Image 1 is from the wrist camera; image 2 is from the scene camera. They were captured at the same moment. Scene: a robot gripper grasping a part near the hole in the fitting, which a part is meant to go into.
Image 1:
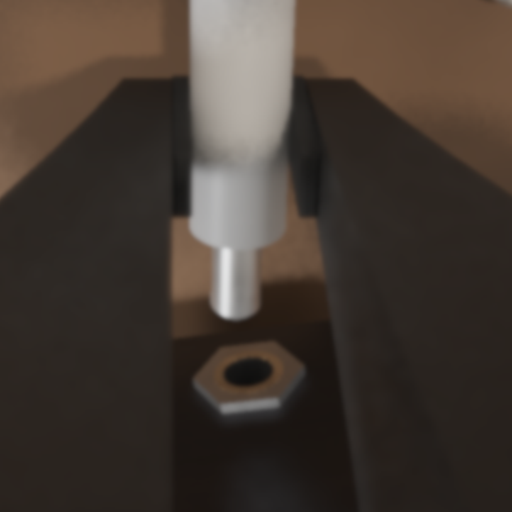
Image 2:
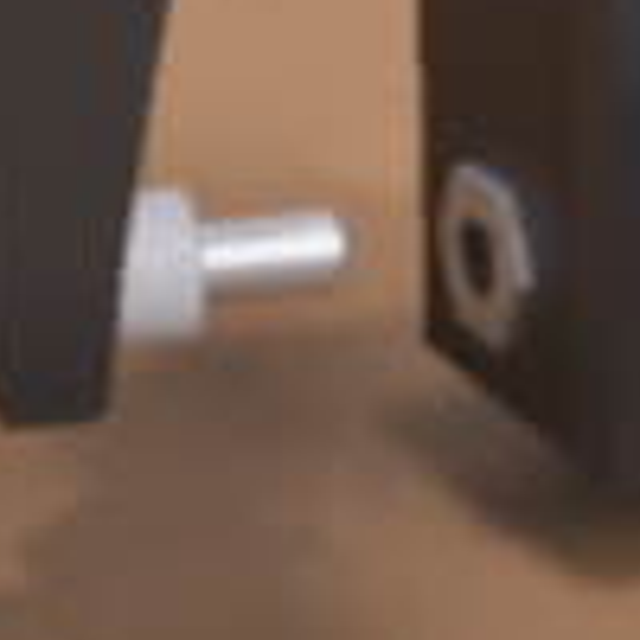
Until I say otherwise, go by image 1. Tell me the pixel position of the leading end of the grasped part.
(235, 309)

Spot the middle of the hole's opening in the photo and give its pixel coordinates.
(248, 371)

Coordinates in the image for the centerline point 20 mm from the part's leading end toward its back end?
(239, 151)

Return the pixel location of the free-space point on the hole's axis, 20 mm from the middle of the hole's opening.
(223, 224)

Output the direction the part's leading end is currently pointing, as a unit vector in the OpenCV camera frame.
[0.00, 0.91, 0.41]

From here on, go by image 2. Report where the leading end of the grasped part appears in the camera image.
(341, 250)

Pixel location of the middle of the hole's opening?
(477, 258)

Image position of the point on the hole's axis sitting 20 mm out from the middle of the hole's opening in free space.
(210, 307)

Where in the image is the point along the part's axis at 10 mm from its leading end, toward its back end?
(199, 264)

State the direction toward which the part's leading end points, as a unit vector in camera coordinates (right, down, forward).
[0.96, -0.08, 0.27]

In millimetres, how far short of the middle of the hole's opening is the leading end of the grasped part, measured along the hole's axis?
10 mm

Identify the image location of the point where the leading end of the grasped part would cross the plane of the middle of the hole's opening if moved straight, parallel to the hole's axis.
(477, 226)

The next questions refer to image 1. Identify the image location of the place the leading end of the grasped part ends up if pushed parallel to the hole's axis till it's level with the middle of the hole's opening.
(248, 384)

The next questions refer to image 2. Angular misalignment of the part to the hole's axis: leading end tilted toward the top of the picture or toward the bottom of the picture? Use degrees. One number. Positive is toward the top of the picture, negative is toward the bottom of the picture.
-4

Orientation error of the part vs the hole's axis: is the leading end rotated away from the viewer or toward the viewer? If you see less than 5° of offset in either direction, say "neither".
toward

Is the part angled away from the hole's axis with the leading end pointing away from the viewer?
no

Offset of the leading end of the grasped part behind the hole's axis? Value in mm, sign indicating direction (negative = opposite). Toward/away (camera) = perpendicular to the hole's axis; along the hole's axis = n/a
-1

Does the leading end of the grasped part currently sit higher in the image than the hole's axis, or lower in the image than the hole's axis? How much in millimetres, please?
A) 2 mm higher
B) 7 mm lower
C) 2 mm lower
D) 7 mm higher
A

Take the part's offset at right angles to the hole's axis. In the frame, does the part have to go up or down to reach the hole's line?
It has to go down in the frame.

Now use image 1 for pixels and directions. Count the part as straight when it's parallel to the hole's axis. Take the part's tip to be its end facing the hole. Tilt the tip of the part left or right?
Right

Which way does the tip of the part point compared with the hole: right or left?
Left
